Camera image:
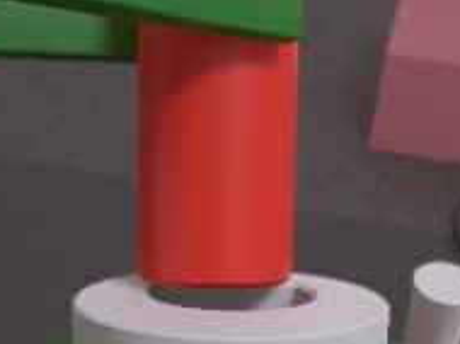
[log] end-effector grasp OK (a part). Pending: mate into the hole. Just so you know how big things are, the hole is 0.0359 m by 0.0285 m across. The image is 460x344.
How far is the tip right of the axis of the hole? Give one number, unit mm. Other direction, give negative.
-3.9

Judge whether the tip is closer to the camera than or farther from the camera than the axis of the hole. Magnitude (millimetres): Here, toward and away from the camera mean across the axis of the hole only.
Hard to tell from this view: somewhere between 4.0 mm farther and 16.0 mm farther. I'd look again from closer, or from another side.

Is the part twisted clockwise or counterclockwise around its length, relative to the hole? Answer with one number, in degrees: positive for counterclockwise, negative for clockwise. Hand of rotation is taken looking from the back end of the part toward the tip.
4

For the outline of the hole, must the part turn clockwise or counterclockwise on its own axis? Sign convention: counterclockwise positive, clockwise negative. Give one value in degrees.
-4

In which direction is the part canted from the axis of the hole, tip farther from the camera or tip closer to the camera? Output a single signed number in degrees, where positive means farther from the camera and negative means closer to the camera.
-5

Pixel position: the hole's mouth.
(231, 291)

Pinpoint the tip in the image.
(214, 280)

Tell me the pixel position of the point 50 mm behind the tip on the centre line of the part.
(218, 52)

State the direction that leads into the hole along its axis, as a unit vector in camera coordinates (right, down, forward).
[-0.02, 0.97, 0.23]

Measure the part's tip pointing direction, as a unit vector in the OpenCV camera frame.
[-0.02, 0.99, 0.14]

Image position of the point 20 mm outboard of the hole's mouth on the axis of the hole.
(233, 199)

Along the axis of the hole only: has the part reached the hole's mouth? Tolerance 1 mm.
Yes

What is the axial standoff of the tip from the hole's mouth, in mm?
0.9 mm

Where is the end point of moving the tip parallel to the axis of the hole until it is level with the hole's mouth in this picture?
(214, 284)

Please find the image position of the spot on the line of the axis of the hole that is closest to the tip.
(231, 287)
